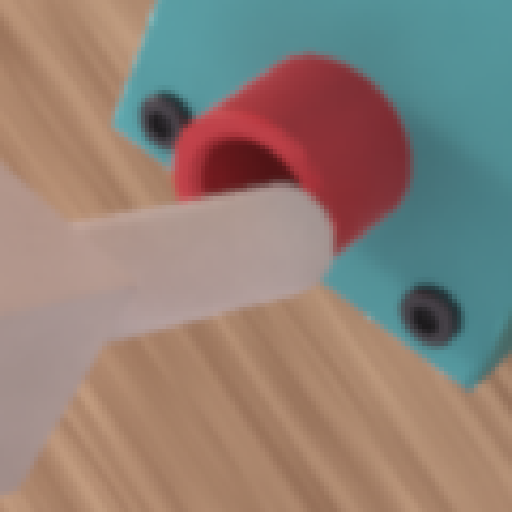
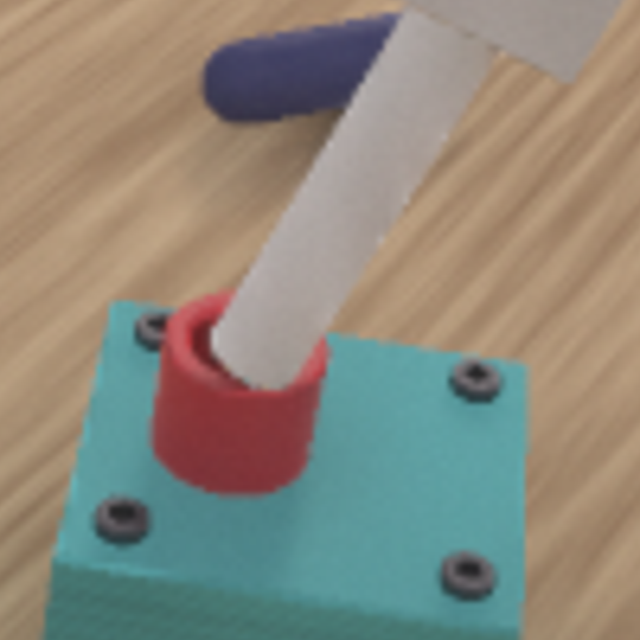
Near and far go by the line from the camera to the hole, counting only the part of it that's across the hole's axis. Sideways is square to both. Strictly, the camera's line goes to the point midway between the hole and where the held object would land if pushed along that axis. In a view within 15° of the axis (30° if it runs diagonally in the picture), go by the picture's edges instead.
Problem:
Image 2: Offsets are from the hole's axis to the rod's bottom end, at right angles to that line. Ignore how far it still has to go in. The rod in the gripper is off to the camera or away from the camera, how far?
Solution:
To the camera, 5 mm.
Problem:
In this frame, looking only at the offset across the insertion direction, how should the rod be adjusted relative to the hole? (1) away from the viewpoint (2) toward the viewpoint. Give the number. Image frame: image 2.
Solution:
1
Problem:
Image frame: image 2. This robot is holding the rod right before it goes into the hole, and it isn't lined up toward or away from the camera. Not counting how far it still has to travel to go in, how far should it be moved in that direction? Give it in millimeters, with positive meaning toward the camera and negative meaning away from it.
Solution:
-5 mm
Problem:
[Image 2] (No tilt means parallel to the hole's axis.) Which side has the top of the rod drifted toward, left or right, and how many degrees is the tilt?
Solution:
Right, 19.7°
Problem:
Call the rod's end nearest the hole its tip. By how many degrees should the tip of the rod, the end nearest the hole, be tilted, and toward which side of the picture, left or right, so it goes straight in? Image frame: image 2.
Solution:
19.7° to the right
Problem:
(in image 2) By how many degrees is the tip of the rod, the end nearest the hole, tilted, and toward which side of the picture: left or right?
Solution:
19.7° to the left
